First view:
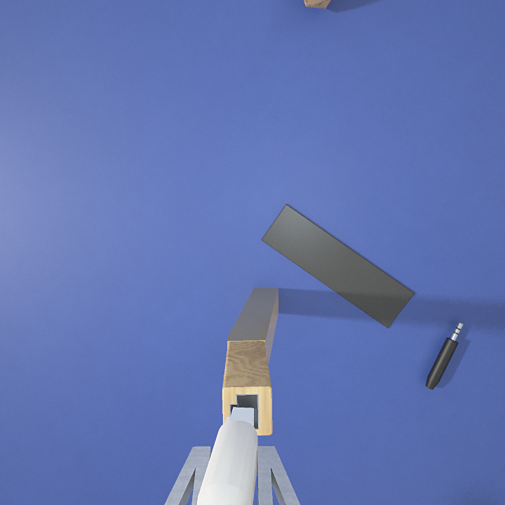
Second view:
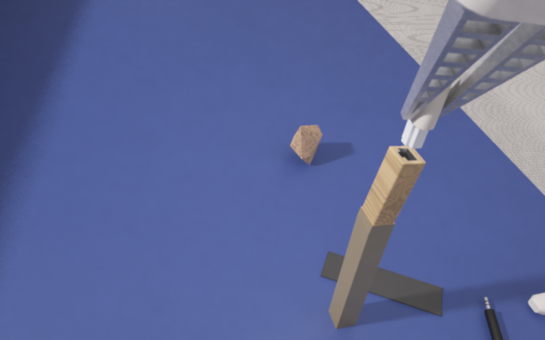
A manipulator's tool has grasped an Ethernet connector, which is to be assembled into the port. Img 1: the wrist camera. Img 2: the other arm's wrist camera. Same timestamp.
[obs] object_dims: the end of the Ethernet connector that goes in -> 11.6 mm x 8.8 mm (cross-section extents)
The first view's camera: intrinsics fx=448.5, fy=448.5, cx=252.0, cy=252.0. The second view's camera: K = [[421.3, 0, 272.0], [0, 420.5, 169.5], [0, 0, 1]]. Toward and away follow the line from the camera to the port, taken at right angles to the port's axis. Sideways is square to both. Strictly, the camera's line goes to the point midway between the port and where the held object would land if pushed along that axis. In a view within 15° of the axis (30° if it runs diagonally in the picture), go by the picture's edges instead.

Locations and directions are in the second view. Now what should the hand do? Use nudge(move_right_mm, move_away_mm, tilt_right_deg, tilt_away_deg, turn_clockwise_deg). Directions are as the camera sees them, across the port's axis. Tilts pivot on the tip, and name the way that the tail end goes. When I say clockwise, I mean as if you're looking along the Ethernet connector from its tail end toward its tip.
nudge(1.0, 1.0, 4, 4, -1)
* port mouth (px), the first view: [247, 412]
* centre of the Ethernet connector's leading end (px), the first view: [243, 424]
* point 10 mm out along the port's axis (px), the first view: [247, 426]
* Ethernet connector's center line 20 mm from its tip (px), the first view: [235, 460]
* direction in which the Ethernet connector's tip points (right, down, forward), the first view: [0.08, -0.11, 0.99]
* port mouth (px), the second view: [407, 154]
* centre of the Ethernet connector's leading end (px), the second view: [411, 142]
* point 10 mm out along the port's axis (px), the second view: [414, 140]
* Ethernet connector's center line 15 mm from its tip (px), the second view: [419, 121]
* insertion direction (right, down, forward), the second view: [-0.19, 0.77, 0.61]
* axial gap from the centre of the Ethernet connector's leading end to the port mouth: 8.7 mm
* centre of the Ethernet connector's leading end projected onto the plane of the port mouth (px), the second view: [405, 154]
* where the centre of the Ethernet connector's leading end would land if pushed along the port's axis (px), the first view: [243, 412]
